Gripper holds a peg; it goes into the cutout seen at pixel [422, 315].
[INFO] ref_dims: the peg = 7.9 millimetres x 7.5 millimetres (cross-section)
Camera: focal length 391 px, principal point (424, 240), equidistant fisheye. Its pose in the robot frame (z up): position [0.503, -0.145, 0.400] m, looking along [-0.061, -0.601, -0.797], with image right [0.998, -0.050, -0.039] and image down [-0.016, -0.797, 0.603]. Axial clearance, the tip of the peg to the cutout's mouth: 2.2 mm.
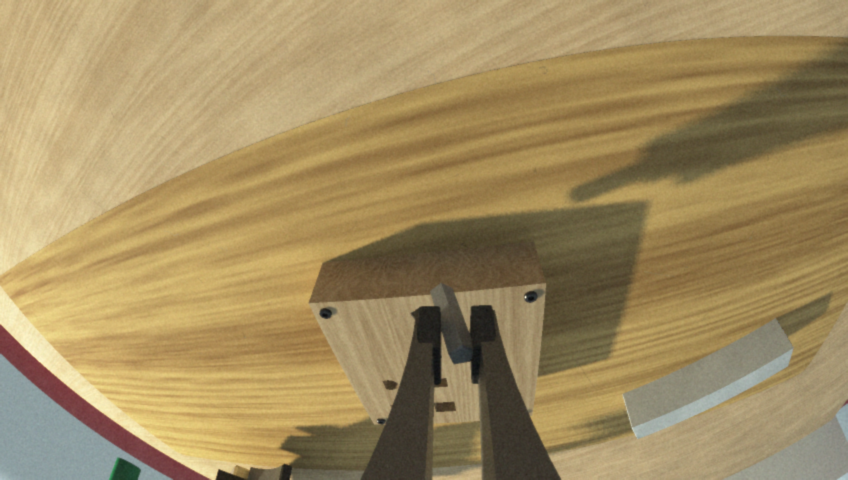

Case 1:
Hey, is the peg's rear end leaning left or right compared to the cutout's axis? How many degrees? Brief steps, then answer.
Tip at (441, 291)
30 mm back along its center line: (461, 352)
If it were straight, that would be at (440, 363)
The difference has a component of 19.9 px right
At about 3.47 px/mm, that's 19.9 / 3.47 = 5.7 mm
Its rear end leans asin(5.7 / 30) = 11° that way, so its tip points left
So: Right, 11°

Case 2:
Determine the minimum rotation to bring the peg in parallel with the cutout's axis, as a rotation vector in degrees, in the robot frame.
[8, -12, 0]

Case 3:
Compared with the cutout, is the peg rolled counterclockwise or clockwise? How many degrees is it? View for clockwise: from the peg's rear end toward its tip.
Clockwise, 6°

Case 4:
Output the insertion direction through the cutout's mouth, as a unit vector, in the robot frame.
[0.00, 0.00, -1.00]

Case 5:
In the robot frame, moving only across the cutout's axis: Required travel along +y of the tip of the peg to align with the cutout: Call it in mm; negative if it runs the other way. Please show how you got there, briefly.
Move right ≈ -6.5 mm, along [1.00, -0.06, 0.00]
Move farther from the camera ≈ 14.9 mm, along [-0.06, -1.00, 0.00]
y: -6.5 × -0.06 + 14.9 × -1.0 = -14.5 mm
So: -14.5

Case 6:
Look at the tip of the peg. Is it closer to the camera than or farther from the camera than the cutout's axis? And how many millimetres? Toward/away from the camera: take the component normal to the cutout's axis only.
Closer, 14.9 mm

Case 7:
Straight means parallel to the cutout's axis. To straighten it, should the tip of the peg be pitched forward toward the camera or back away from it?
The tip should be pitched forward toward the camera.

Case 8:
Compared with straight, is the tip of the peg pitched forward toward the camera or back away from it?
The tip is pitched back away from the camera.

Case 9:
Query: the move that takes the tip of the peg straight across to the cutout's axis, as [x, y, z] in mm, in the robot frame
[-7.4, -14.5, 0.0]

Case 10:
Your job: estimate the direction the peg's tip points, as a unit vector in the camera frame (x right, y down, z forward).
[-0.15, -0.47, 0.87]

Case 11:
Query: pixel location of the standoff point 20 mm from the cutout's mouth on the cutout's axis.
(419, 358)

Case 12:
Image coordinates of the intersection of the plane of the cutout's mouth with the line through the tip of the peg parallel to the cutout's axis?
(441, 287)
